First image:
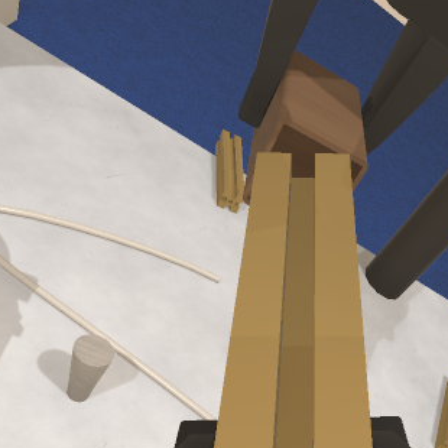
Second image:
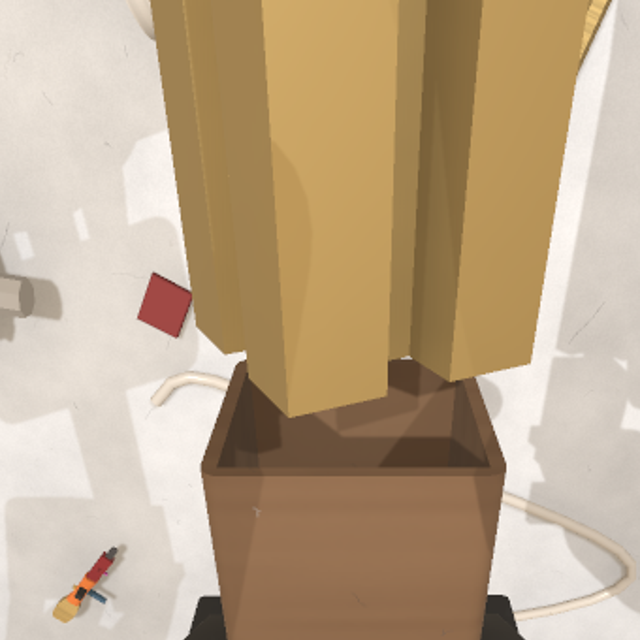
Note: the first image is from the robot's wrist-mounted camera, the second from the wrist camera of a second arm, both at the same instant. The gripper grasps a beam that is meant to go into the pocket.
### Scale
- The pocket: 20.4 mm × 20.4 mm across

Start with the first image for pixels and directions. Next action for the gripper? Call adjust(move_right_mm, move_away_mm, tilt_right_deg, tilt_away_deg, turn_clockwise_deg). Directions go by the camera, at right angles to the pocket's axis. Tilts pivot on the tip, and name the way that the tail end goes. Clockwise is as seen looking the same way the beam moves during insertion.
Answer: adjust(0.0, 0.0, 0, 0, 28)
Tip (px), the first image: [303, 196]
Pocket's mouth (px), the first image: [303, 183]
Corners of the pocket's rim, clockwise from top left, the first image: [284, 123], [363, 166], [319, 234], [247, 199]
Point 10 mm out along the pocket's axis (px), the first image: [302, 206]
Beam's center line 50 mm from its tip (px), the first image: [298, 352]
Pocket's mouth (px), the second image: [353, 408]
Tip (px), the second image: [353, 344]
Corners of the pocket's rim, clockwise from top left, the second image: [249, 363], [457, 363], [490, 467], [216, 467]
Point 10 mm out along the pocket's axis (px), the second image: [353, 287]
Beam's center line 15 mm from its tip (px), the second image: [353, 124]
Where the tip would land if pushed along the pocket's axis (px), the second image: [353, 408]
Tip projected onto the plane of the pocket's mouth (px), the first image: [303, 183]
